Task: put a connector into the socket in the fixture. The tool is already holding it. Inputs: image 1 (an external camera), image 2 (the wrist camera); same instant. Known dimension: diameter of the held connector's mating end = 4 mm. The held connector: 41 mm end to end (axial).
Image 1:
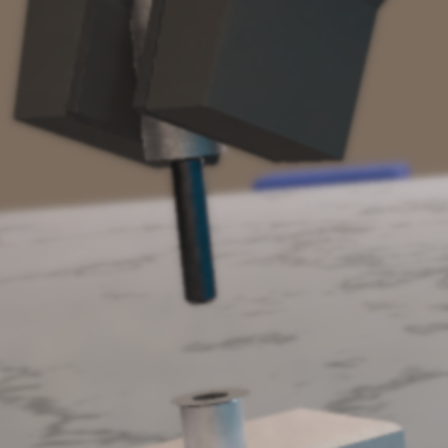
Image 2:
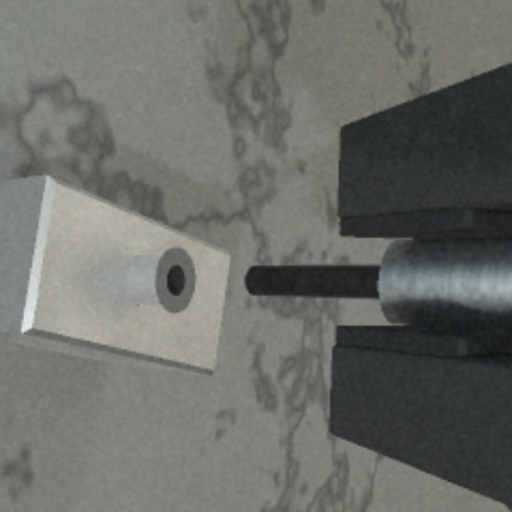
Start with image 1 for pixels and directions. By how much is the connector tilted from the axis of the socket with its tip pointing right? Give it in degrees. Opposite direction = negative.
0.1
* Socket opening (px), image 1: (210, 396)
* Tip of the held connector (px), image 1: (201, 303)
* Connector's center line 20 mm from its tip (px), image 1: (184, 139)
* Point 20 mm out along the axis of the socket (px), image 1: (193, 234)
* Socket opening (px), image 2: (175, 280)
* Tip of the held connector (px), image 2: (249, 280)
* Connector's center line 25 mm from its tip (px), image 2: (468, 283)
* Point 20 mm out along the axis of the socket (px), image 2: (313, 282)
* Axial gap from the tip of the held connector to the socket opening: 11.6 mm
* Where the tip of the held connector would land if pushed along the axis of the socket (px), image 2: (175, 279)
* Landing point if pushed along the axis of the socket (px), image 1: (211, 396)

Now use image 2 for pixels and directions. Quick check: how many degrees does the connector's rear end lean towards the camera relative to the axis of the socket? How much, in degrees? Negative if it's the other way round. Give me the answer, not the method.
0.0

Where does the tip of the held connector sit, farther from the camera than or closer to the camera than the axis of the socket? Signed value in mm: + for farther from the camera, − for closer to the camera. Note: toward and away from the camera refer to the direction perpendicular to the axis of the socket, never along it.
-0.1
